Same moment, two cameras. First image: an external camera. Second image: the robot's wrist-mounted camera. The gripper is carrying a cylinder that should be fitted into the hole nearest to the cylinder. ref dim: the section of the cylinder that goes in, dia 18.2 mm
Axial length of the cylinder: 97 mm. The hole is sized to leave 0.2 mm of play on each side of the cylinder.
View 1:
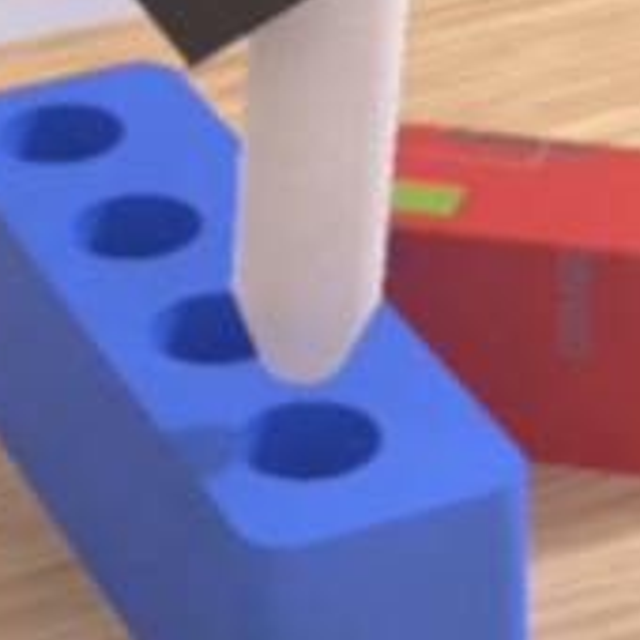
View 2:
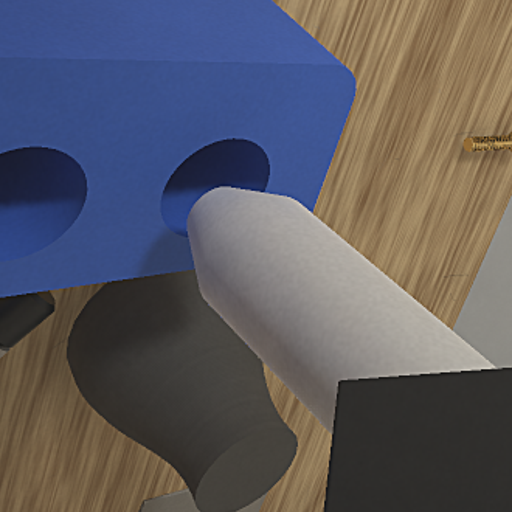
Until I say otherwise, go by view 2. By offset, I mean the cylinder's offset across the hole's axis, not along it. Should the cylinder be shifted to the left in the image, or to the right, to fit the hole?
It should be shifted to the right.

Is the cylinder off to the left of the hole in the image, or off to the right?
It's off to the left.

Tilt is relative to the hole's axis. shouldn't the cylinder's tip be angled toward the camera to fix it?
yes

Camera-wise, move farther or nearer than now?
Farther

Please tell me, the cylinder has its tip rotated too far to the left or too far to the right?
Too far to the left.

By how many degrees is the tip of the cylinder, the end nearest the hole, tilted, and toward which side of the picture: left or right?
6.2° to the left
